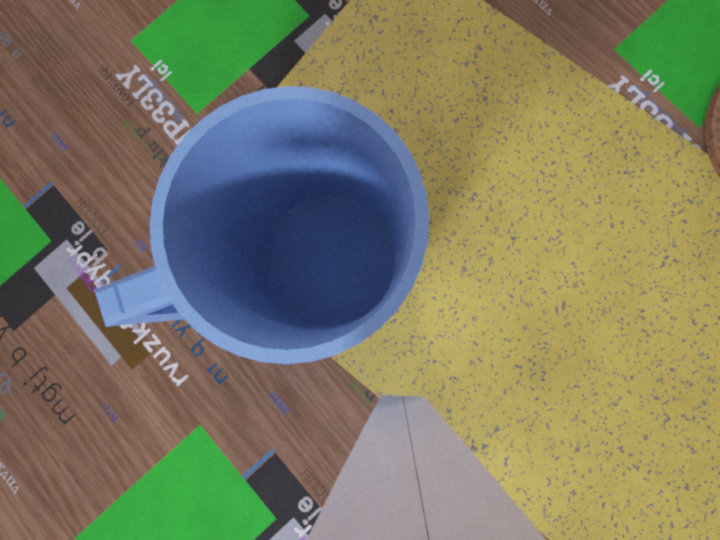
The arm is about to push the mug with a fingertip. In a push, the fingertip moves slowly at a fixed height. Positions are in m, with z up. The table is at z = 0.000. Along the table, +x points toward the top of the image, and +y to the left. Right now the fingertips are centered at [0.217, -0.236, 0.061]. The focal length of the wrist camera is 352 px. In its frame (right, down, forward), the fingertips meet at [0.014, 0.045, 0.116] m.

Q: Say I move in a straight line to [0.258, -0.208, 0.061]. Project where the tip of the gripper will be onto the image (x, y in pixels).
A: [320, 283]

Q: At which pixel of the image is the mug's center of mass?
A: [304, 254]

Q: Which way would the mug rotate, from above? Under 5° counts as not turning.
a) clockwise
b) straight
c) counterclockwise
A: b

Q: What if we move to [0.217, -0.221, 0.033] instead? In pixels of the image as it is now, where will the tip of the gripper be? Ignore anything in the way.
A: [360, 385]

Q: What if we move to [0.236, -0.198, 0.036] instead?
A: [304, 339]

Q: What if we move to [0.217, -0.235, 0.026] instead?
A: [394, 382]
